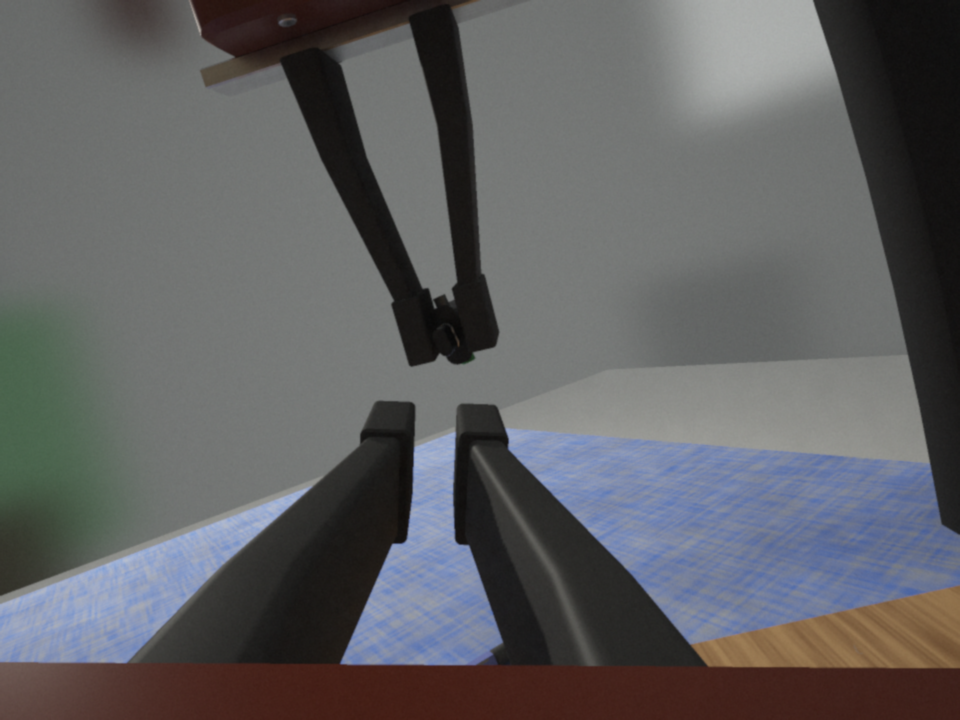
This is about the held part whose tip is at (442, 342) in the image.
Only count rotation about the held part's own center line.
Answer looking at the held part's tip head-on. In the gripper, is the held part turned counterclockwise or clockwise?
counterclockwise
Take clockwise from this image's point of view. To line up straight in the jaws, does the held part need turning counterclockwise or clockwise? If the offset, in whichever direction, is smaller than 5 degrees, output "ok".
clockwise
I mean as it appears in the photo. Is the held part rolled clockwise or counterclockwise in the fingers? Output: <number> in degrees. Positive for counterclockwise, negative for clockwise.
10
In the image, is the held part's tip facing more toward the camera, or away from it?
toward
